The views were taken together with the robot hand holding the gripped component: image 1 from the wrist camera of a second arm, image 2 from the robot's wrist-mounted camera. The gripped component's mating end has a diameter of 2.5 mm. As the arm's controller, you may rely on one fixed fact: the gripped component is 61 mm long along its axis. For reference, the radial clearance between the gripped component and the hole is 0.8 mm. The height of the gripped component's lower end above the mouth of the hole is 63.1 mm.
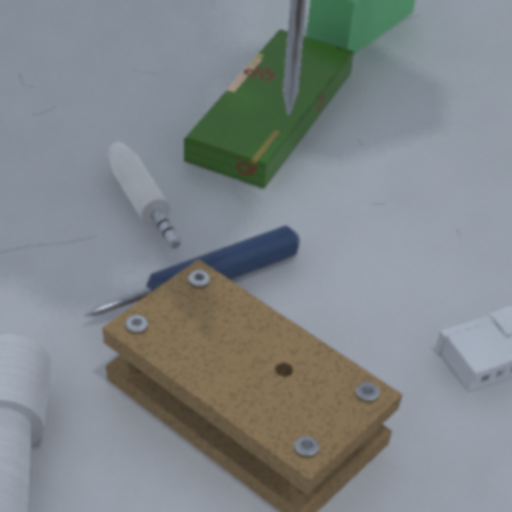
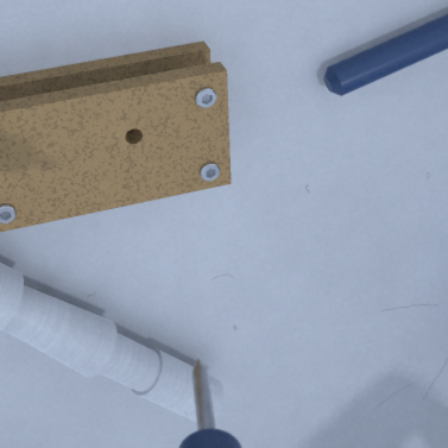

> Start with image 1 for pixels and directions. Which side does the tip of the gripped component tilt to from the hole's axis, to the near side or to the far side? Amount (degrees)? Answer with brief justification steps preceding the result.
If it were straight, the gripped component would be seen about 56° from end-on
It's seen about 74° from end-on
Its back end leans 74 - 56 = 18° to the far side, so its tip points to the near side
So: 18 deg to the near side
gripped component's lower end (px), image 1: (288, 114)
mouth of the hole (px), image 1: (284, 369)
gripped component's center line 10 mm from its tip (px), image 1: (293, 51)
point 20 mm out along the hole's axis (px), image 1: (292, 303)
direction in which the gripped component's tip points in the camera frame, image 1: [-0.04, 0.81, 0.59]
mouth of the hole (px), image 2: (133, 136)
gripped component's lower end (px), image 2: (198, 359)
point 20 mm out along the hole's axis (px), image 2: (154, 184)
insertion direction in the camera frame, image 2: [-0.21, -0.44, 0.87]
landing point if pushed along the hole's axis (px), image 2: (118, 149)
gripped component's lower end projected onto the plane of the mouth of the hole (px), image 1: (262, 367)
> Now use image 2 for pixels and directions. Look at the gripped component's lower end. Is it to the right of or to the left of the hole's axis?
left
